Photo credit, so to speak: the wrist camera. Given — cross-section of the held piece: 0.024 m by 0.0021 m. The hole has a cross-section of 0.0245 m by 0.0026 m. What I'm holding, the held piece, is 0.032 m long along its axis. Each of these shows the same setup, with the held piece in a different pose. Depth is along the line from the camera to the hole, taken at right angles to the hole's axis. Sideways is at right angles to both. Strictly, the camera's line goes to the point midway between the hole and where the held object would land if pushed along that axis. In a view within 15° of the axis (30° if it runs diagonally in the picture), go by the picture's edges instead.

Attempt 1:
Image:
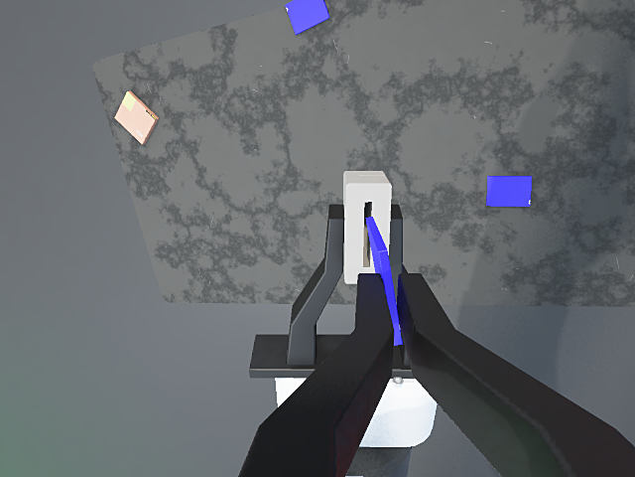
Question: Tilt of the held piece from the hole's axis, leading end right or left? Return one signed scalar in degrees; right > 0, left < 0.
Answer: -1
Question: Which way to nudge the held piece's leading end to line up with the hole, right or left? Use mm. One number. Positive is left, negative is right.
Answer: 1.0
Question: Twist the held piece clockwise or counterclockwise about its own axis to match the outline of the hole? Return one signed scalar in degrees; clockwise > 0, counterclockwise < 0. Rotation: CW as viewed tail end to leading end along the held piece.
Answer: 11
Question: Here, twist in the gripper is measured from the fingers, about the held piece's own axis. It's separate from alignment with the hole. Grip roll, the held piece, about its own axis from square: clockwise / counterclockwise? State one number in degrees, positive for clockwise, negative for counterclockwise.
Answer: -11
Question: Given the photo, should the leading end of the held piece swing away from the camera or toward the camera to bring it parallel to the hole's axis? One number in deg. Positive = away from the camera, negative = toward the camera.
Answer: -2
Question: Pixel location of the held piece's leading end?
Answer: [375, 255]
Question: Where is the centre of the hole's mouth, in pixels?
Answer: [367, 235]
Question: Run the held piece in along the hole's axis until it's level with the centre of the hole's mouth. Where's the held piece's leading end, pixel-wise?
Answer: [367, 227]

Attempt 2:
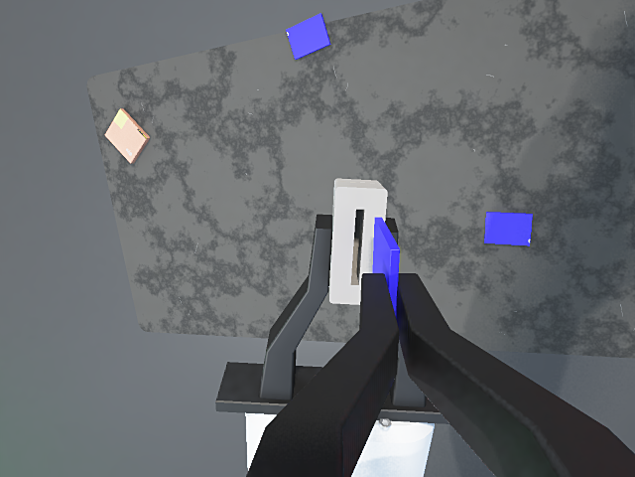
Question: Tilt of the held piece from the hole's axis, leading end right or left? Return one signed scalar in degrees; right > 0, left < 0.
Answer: 0
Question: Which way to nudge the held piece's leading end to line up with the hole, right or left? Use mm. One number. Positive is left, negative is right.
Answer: 4.7
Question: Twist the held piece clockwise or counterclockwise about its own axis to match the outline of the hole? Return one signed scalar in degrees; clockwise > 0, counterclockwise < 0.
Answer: 3
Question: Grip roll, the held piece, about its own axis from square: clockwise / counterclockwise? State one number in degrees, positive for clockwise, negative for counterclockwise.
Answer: 1
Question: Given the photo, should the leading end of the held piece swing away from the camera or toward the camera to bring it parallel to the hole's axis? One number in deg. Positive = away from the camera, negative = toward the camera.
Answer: 2
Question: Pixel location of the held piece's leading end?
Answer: [376, 256]
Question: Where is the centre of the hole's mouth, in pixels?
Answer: [357, 247]
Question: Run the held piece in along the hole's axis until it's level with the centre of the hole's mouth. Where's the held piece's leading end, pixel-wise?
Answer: [374, 249]

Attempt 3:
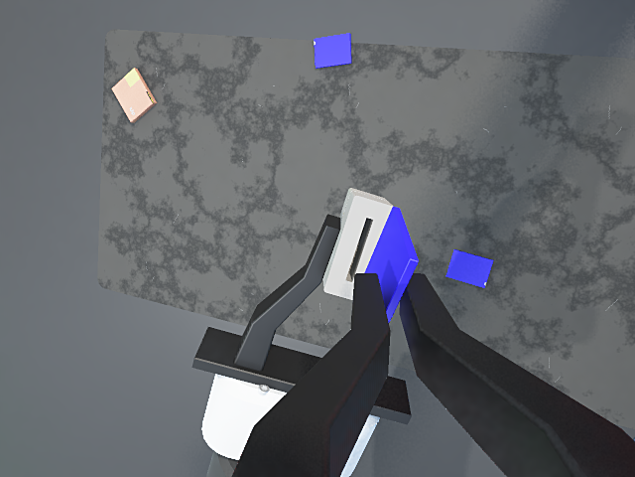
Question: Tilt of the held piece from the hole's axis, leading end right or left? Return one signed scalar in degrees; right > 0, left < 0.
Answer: 2
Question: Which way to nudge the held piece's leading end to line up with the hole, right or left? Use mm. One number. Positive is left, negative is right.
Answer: 2.8
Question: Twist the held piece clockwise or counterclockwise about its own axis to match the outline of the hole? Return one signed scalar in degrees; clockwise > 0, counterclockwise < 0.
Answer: -1
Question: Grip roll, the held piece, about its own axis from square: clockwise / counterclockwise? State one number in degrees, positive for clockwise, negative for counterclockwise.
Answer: 19
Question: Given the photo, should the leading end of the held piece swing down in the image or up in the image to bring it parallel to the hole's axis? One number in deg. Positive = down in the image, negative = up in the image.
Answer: 13
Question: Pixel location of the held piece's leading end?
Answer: [380, 243]
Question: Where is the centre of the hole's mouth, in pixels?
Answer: [359, 250]
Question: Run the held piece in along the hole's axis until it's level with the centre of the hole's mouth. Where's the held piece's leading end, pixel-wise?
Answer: [367, 223]

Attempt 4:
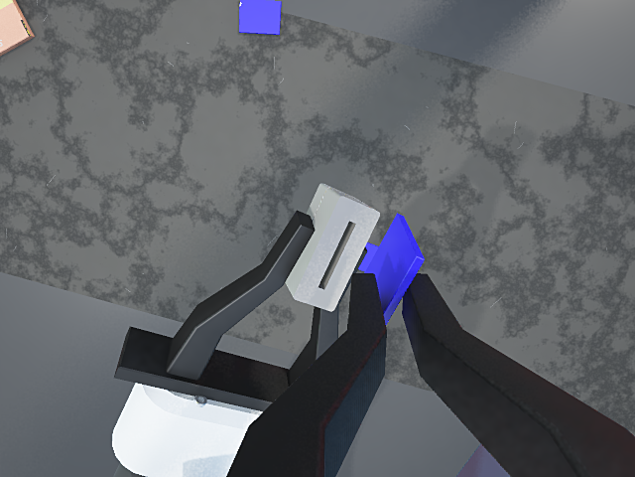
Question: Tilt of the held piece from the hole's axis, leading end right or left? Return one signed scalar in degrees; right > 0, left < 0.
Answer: 17
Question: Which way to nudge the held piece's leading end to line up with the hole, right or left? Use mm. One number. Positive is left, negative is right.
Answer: 8.0
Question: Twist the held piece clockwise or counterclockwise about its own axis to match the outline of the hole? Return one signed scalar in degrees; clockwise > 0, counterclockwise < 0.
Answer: 1
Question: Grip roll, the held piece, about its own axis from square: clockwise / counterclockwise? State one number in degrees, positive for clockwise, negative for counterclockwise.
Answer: 25
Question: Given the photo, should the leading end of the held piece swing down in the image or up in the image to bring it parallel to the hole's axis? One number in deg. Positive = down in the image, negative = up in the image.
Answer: 3
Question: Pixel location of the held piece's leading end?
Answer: [381, 249]
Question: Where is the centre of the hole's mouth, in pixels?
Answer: [336, 255]
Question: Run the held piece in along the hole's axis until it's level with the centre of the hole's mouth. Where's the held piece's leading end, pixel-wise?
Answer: [360, 233]

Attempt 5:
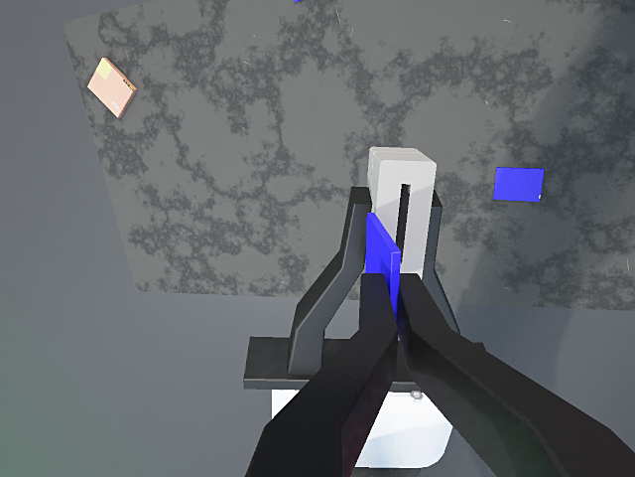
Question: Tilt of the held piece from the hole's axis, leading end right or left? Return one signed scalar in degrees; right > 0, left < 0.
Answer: -3
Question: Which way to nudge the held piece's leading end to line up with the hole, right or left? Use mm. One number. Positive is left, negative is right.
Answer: -11.7
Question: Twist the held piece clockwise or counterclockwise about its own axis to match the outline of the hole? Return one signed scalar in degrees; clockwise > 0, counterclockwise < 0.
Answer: 3
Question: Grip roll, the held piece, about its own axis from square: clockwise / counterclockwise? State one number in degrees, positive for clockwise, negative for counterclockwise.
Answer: 0
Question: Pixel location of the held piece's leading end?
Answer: [369, 251]
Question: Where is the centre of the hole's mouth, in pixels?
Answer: [401, 225]
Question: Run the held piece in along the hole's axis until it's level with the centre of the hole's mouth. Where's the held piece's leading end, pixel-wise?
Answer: [369, 251]

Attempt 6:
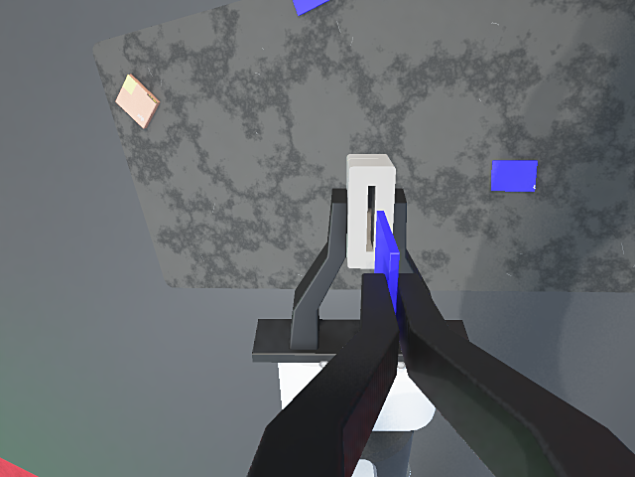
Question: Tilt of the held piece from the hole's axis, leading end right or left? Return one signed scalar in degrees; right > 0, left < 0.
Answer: 0
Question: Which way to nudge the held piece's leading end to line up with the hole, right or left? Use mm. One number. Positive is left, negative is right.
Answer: 0.0
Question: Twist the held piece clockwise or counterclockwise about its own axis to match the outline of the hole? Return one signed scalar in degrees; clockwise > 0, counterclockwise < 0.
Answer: 0
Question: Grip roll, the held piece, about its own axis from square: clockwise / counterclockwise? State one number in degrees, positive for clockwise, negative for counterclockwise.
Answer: 0
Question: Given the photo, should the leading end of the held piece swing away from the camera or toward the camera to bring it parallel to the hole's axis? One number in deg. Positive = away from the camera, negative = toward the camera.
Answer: 0
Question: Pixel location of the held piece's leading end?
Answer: [378, 249]
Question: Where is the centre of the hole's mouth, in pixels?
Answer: [370, 219]
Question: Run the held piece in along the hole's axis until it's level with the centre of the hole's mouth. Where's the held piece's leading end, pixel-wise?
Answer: [370, 219]

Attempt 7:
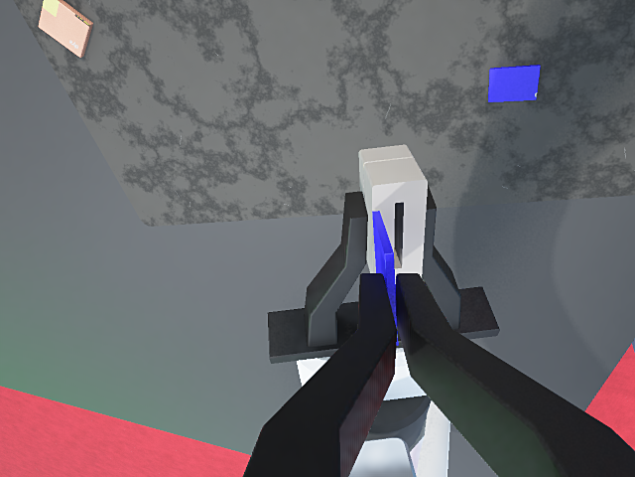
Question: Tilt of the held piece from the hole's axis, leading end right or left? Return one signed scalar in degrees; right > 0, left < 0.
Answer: 1
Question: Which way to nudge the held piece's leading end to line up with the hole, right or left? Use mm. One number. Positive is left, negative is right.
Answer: -6.9
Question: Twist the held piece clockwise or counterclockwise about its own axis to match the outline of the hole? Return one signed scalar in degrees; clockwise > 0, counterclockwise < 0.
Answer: 1
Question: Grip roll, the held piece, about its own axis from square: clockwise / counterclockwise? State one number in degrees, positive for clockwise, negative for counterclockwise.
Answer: -5
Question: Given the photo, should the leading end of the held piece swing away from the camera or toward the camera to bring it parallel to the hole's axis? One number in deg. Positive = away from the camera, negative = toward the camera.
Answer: -16
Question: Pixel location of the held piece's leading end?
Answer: [378, 249]
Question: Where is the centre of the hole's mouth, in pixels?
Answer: [398, 237]
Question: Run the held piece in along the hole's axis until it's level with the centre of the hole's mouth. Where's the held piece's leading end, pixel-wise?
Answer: [375, 241]

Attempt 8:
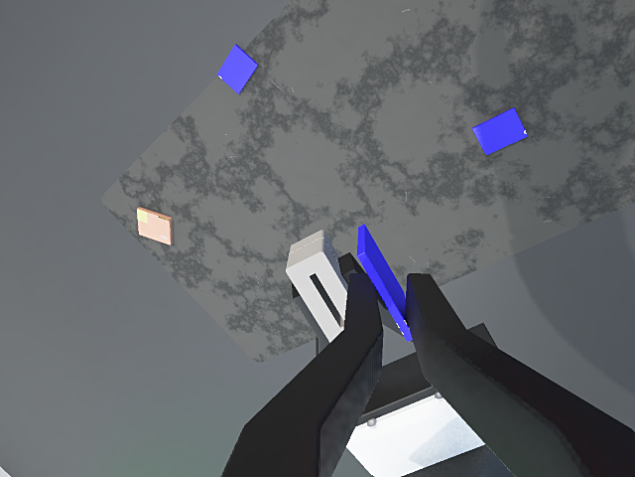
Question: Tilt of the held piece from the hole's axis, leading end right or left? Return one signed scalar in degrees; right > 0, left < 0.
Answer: 3
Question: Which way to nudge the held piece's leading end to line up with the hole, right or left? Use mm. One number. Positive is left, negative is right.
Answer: 18.9
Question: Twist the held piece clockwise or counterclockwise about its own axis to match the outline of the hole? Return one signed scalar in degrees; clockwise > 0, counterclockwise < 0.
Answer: 2
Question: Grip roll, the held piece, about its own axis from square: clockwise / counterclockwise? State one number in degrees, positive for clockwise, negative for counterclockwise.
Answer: -30
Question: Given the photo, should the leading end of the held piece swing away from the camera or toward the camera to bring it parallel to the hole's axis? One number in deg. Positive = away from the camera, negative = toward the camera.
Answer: -8
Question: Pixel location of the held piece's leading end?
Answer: [381, 259]
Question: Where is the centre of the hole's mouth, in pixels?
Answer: [328, 301]
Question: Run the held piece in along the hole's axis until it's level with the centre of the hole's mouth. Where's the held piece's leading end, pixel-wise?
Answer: [373, 230]
